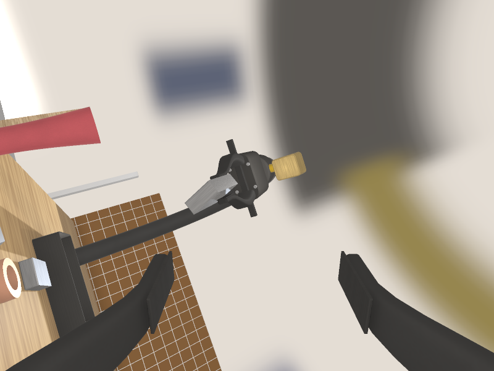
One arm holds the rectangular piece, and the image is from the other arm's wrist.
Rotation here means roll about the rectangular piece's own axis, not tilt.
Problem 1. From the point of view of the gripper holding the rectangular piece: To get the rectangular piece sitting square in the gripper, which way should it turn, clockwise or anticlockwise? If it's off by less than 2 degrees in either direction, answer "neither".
anticlockwise
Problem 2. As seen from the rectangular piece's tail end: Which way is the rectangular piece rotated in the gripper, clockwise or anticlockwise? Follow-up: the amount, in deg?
clockwise, 23 degrees
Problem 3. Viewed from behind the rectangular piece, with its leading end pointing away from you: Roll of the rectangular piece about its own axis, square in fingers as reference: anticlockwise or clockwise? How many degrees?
clockwise, 23 degrees
